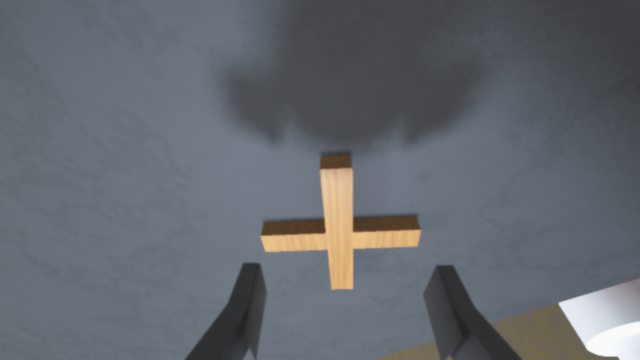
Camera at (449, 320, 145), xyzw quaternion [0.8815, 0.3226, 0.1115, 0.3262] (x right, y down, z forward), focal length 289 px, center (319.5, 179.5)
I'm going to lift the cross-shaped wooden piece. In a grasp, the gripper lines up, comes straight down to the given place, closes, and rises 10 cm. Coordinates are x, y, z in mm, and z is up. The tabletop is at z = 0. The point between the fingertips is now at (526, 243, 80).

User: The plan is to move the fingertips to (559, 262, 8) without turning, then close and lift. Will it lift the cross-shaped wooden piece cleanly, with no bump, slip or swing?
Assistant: No.
